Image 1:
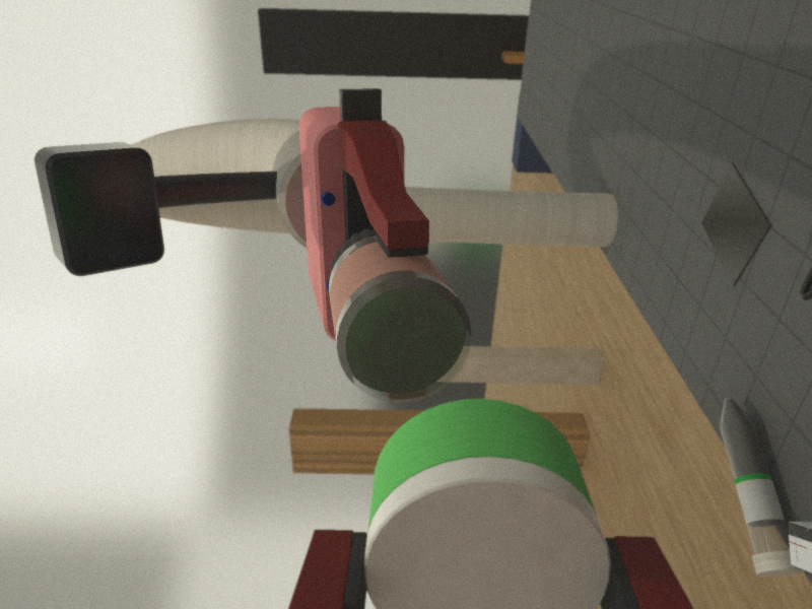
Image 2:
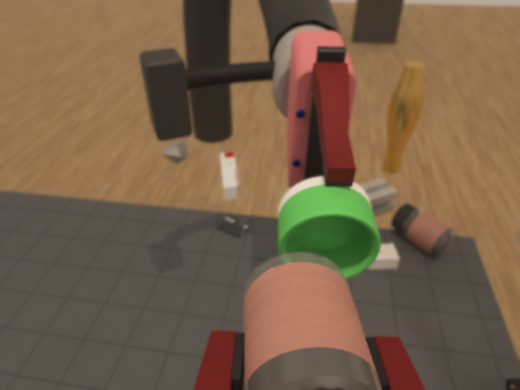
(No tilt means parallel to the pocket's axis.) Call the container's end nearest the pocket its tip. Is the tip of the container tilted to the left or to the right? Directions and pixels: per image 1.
The tip is tilted to the right.
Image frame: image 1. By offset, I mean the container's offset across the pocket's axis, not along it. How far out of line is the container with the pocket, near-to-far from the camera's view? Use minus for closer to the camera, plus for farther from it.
-17.2 mm
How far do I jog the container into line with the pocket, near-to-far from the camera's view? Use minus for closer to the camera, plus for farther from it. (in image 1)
+17.2 mm
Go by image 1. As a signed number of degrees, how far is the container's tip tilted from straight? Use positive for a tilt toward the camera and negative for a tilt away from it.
+3°
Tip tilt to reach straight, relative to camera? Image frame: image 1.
3° away from the camera.
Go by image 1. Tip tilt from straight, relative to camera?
3° toward the camera.
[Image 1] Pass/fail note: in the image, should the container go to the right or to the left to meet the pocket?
To the right
